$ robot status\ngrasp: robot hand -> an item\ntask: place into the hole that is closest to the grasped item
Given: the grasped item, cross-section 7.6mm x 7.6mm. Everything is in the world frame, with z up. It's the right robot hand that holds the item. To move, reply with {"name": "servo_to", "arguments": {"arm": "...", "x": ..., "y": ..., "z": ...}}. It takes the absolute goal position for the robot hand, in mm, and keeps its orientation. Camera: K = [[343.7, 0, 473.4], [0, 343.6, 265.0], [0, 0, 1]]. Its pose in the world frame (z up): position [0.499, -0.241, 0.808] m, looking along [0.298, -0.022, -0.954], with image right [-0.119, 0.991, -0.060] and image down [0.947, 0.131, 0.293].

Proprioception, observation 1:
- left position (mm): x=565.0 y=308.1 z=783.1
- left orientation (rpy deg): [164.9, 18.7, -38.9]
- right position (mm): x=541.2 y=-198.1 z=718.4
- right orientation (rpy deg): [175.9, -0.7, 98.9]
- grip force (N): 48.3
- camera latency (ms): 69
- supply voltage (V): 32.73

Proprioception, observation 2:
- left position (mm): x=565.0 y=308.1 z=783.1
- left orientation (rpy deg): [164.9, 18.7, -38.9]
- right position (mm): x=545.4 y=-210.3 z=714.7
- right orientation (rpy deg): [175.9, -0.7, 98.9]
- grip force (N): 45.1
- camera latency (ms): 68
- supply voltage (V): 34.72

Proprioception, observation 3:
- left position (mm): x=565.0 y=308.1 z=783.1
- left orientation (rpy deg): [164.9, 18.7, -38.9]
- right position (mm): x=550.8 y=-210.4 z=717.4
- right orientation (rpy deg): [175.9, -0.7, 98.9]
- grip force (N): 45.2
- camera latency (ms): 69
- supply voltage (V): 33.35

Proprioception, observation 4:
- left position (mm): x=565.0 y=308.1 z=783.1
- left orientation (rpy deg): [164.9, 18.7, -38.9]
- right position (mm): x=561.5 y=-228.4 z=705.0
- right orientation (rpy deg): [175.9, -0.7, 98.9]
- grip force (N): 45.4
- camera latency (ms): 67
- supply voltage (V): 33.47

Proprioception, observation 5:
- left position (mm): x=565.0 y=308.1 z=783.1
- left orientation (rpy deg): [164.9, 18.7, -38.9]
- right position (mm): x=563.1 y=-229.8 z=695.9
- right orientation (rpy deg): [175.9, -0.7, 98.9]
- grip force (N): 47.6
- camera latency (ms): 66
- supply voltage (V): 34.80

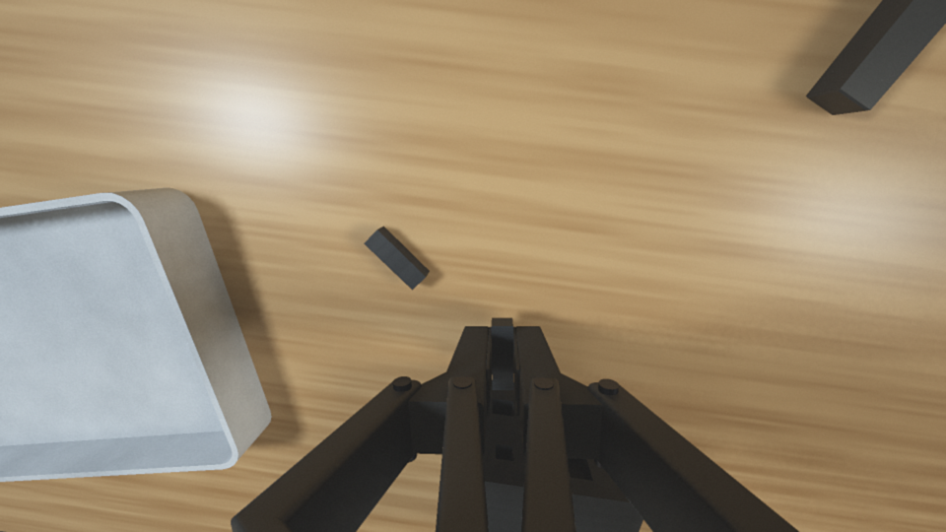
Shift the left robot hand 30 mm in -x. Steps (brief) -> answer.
Now at x=565.0 y=308.1 z=783.1
Move by x=-30.0 y=0.0 z=0.0
x: 565.0 - 30.0 = 535.0
y: 308.1 + 0.0 = 308.1
z: 783.1 + 0.0 = 783.1
=> {"name": "servo_to", "arguments": {"arm": "left", "x": 535.0, "y": 308.1, "z": 783.1}}

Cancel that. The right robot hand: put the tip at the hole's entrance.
{"name": "servo_to", "arguments": {"arm": "right", "x": 567.9, "y": -229.2, "z": 702.3}}
